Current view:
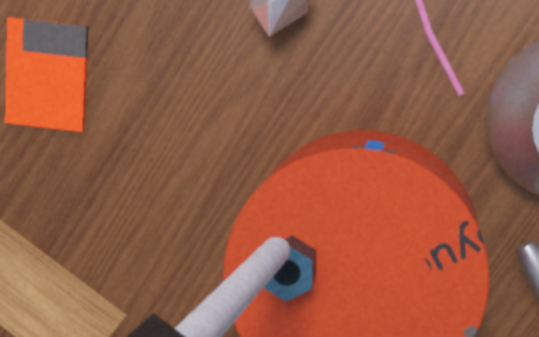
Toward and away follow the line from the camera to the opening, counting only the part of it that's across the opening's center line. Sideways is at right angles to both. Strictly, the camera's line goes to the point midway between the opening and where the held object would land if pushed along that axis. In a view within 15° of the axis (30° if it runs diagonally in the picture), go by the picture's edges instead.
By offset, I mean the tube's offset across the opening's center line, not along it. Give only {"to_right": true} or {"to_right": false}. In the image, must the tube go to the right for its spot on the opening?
{"to_right": true}
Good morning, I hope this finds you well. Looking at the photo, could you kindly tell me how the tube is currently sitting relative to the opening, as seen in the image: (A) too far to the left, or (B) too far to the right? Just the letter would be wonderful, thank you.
A
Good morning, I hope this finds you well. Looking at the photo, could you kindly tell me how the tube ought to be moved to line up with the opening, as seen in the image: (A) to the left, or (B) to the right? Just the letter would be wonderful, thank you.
B
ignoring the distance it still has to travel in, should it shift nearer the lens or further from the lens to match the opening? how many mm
further from the lens, 8.8 mm
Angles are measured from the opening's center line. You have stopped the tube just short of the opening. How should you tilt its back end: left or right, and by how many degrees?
Right, 4°
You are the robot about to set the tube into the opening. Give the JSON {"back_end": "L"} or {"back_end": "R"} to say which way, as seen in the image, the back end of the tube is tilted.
{"back_end": "L"}
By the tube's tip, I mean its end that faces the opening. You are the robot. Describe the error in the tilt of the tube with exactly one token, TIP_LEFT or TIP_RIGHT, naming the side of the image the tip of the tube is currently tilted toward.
TIP_RIGHT
